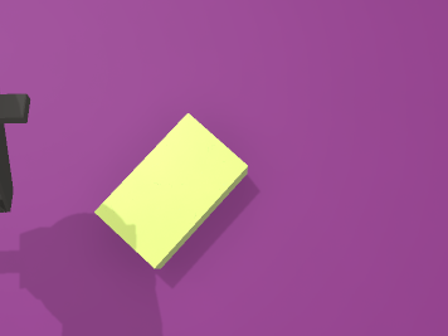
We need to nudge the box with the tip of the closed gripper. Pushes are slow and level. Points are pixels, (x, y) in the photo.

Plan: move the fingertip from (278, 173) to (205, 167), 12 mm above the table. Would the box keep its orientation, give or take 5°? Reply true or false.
false
